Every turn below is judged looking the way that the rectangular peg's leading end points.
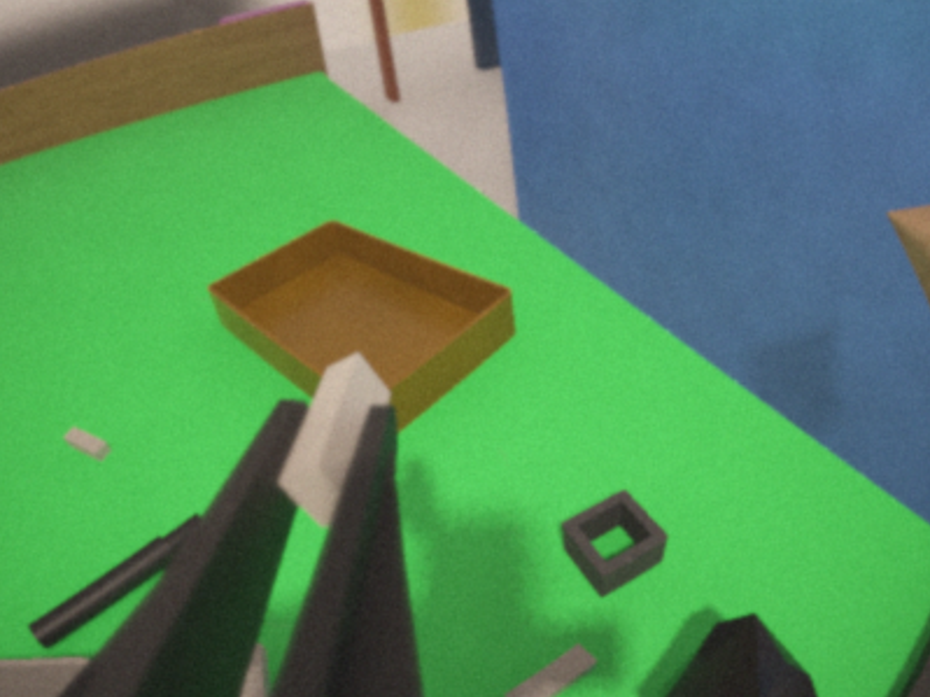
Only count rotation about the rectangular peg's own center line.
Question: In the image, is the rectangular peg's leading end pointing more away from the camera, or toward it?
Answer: away

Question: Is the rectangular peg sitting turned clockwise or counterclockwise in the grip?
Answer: counterclockwise
